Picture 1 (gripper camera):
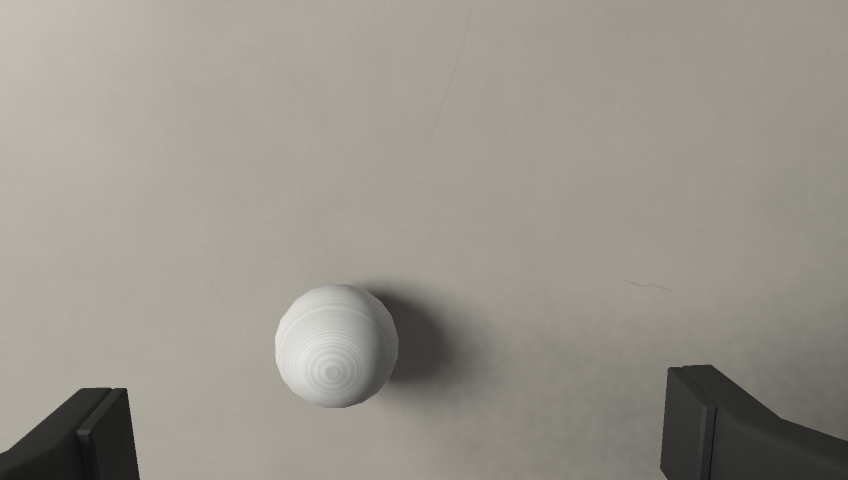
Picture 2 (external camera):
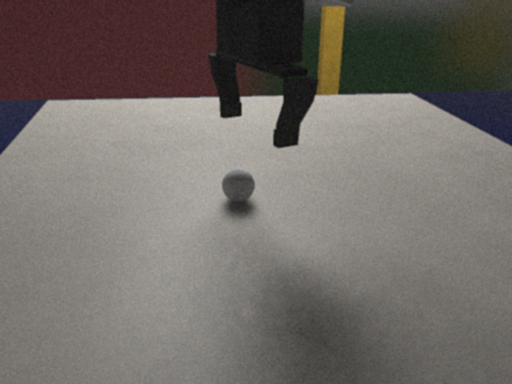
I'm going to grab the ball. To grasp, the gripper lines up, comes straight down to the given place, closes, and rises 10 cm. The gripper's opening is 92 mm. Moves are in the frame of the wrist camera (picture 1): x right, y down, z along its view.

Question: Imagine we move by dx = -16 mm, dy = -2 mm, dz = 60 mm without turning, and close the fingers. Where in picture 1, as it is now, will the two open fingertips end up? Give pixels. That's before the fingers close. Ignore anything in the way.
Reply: [174, 365] and [523, 352]

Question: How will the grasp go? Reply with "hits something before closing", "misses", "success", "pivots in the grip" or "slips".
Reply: success
